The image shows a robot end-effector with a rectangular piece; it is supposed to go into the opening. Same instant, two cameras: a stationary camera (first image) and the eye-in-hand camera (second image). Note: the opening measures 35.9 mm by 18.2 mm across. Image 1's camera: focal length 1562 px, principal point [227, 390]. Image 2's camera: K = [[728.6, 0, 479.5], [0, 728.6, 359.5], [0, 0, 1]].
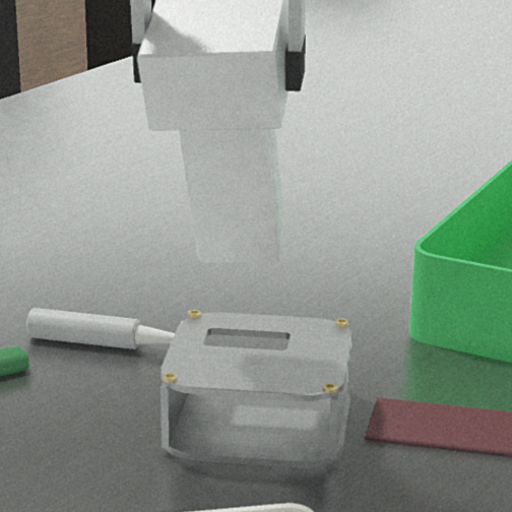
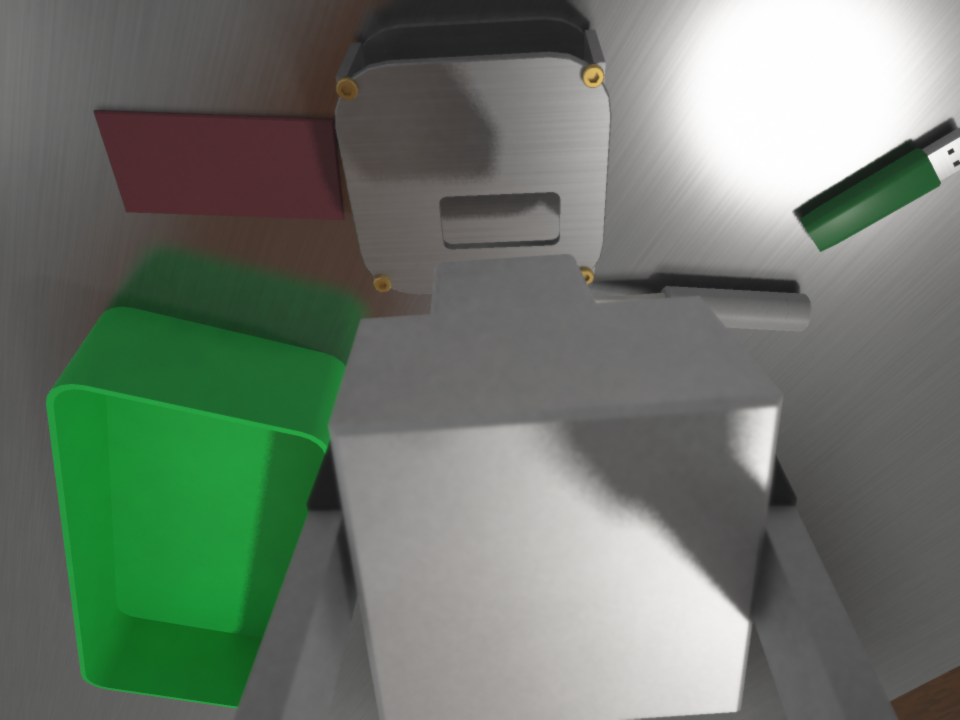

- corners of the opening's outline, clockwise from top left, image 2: [437, 196], [560, 191], [559, 245], [443, 249]
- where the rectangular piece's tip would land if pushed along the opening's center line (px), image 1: [241, 343]
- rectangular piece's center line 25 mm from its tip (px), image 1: [236, 199]
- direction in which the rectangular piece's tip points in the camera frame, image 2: [-0.03, -0.43, 0.90]
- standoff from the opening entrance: 43 mm
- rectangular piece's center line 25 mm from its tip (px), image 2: [513, 330]
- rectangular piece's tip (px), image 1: [242, 249]
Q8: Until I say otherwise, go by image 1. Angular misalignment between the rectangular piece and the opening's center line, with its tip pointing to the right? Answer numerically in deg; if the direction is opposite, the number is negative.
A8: 6
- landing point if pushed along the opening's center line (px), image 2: [505, 207]
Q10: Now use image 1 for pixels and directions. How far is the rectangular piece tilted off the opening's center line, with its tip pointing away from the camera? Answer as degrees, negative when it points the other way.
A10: 15
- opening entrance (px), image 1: [247, 338]
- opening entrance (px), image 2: [500, 221]
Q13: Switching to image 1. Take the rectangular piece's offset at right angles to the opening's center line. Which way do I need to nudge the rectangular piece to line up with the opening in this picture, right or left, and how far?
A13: Right, 2 mm
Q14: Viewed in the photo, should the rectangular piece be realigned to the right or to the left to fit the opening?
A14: Right
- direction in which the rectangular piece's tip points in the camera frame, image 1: [0.10, 0.74, 0.66]
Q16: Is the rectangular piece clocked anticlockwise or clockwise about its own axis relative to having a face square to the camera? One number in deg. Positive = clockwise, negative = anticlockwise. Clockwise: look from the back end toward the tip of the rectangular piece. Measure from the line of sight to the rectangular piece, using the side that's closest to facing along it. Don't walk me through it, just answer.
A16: 11
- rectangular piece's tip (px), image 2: [506, 291]
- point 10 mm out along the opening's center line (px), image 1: [247, 317]
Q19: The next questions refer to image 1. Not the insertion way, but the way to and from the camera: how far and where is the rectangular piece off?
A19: 5 mm too close to the camera
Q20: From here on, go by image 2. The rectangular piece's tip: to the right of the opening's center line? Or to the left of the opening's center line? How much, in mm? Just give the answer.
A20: 2 mm right
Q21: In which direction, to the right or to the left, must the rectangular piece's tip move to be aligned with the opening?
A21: left
